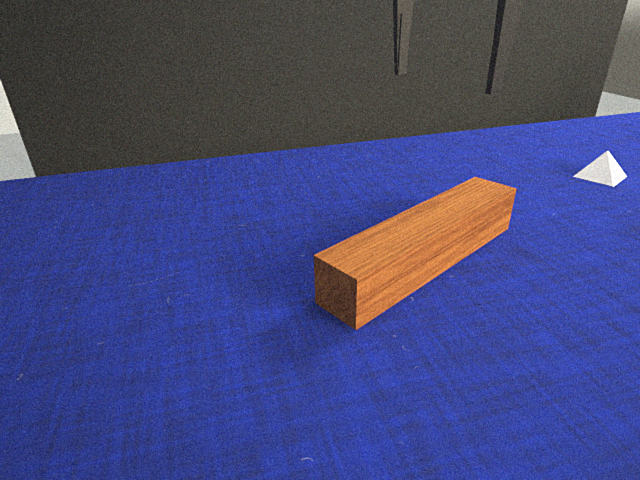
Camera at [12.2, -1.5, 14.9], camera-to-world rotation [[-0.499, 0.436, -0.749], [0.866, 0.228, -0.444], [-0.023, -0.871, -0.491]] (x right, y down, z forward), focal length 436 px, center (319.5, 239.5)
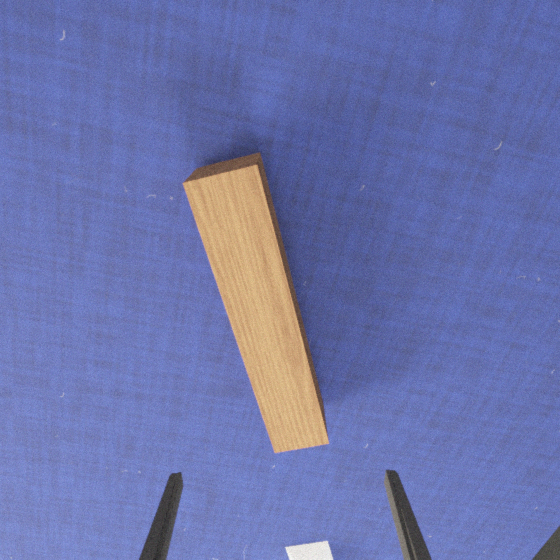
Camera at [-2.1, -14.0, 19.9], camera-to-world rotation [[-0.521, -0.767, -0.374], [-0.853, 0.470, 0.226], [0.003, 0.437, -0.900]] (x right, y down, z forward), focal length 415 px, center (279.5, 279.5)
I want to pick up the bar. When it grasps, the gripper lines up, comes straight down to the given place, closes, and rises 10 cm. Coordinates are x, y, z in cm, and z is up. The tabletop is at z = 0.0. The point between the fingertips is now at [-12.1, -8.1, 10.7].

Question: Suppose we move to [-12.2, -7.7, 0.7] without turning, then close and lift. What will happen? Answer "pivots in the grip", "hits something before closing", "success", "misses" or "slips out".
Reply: success

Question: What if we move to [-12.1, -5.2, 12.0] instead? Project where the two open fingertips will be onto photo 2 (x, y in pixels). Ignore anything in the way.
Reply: [96, 551] and [307, 549]

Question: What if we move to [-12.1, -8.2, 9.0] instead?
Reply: [195, 436] and [376, 434]

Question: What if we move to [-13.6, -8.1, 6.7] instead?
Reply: [224, 418] and [378, 416]

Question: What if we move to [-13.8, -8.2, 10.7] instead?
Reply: [215, 507] and [407, 505]

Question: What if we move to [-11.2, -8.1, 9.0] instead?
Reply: [178, 422] and [363, 419]

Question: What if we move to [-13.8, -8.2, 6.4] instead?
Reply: [230, 416] and [382, 414]
